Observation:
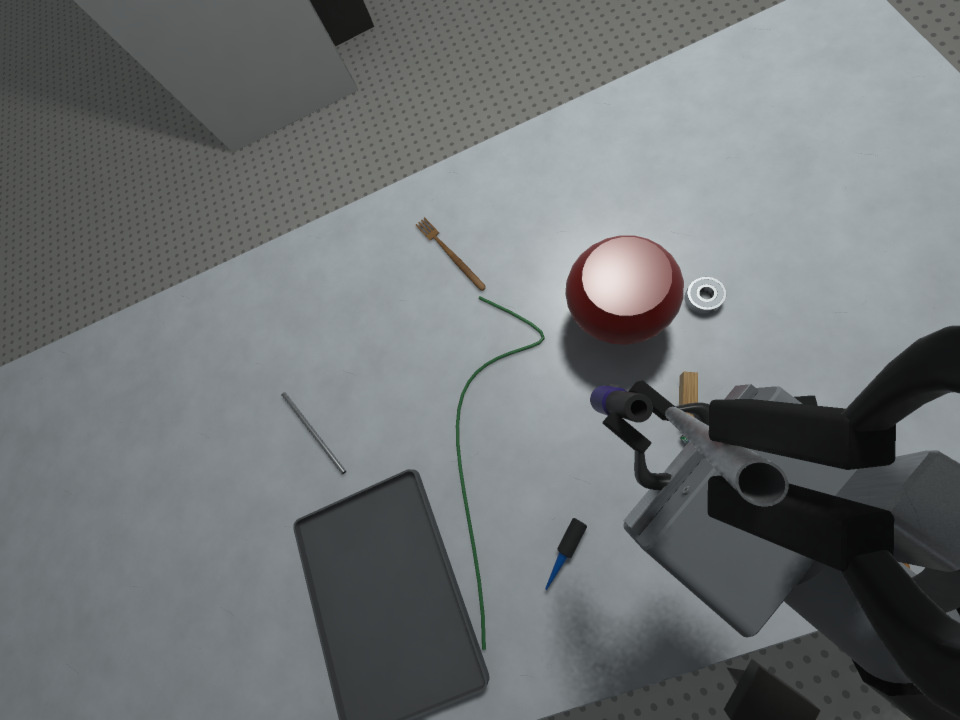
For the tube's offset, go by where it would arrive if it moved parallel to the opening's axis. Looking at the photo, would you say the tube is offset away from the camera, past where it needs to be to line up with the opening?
Yes

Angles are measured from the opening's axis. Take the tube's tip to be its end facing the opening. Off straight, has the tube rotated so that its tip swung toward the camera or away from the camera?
Away from the camera

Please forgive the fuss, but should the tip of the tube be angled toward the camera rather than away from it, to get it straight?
Yes
